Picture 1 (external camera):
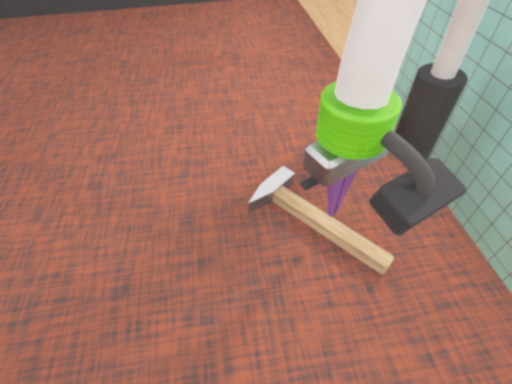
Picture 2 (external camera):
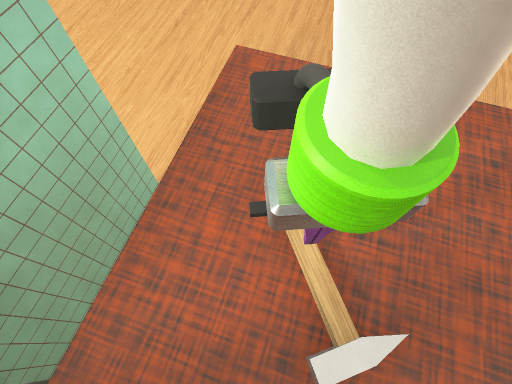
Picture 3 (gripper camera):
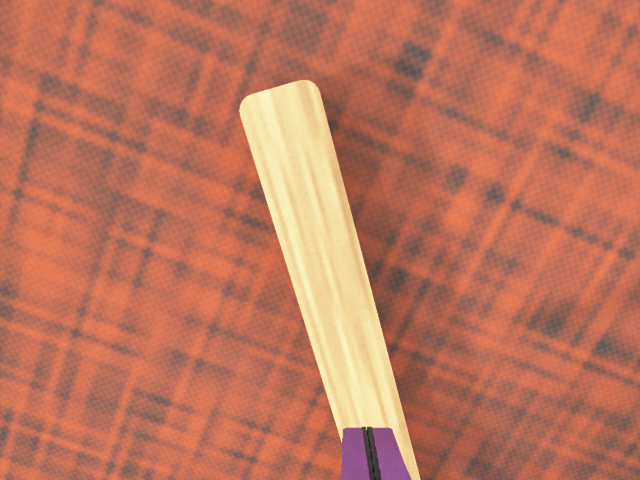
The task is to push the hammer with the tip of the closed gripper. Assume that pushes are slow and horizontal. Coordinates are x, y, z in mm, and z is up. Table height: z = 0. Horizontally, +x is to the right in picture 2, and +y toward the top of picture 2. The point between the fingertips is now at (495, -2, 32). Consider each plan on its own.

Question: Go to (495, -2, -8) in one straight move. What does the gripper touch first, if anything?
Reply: The hammer

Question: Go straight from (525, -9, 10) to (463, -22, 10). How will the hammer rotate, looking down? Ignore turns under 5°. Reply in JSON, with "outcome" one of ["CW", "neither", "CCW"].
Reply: {"outcome": "CCW"}

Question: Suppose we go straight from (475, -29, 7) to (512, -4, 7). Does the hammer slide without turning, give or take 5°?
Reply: No.

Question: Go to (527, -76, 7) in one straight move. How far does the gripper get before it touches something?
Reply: About 58 mm

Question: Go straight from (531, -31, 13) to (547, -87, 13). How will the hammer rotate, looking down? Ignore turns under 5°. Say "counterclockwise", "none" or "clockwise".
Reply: clockwise

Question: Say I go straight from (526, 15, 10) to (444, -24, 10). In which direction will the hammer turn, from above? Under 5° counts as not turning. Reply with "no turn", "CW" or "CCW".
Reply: CCW

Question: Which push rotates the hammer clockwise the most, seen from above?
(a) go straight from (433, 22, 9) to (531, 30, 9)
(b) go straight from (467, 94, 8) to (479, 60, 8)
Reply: (a)

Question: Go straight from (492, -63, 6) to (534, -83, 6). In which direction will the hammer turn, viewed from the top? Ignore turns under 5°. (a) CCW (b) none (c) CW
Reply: c
